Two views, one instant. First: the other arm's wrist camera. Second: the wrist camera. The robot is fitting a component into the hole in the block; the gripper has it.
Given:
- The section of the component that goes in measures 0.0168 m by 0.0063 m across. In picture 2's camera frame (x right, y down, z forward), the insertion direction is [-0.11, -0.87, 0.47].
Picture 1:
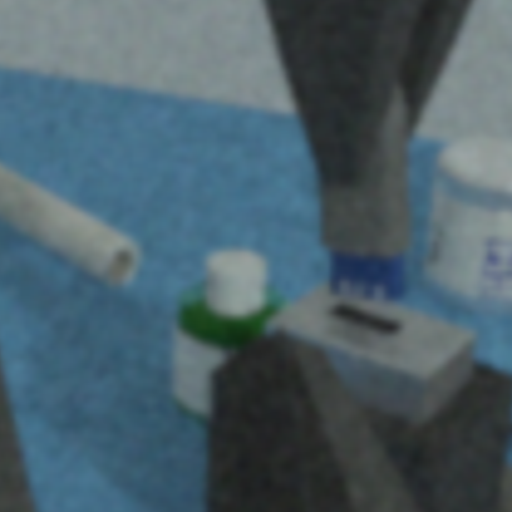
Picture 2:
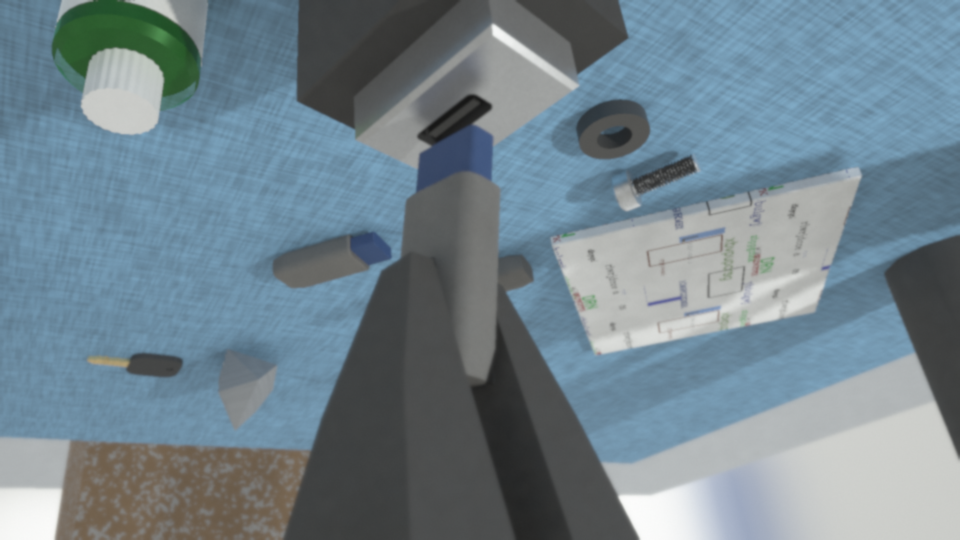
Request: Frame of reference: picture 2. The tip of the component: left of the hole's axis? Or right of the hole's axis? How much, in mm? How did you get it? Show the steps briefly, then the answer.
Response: Tip at (455, 145), hole at (454, 122)
Gap along the axis ≈ 6.0 mm
Pushed straight in, it lands at (452, 121)
Its miss has a component of 1.2 px left
Scale that way ≈ 4.89 px/mm
Offset = 1.2 / 4.89 = 0.2 mm
Answer: 0.2 mm left
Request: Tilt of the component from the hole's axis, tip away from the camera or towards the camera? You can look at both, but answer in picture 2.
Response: towards
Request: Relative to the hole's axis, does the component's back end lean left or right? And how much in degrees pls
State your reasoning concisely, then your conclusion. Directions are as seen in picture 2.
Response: Tip at (455, 145)
30 mm back along its center line: (446, 283)
If it were straight, that would be at (469, 276)
The difference has a component of 24.3 px left
At about 5.49 px/mm, that's 24.3 / 5.49 = 4.4 mm
Its back end leans asin(4.4 / 30) = 8° that way, so its tip points right
Answer: 8 deg left
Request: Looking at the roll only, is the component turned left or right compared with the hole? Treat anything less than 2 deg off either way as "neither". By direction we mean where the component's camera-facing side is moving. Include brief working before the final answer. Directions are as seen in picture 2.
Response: Across its tip, its midline runs from (443, 138) to (466, 151)
Matched to the hole, that would run from (443, 138) to (466, 151)
So it's rolled about 0°
Answer: neither
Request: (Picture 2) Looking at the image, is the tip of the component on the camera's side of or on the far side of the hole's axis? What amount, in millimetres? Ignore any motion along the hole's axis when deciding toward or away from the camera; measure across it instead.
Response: 0.1 mm to the camera's side
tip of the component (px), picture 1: (367, 294)
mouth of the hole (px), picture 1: (365, 319)
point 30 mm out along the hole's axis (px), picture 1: (377, 197)
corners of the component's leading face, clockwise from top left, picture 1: (328, 294), (342, 285), (407, 295), (394, 304)
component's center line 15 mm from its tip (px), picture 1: (365, 231)
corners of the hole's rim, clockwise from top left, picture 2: (413, 137), (471, 91), (496, 106), (438, 149)
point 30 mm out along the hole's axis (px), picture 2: (468, 248)
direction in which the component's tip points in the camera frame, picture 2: [0.04, -0.92, 0.40]
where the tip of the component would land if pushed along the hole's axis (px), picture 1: (365, 318)
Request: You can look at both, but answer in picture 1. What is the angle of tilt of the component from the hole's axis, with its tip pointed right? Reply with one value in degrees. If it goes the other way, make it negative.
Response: +7
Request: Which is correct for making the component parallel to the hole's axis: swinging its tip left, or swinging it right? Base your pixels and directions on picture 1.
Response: left
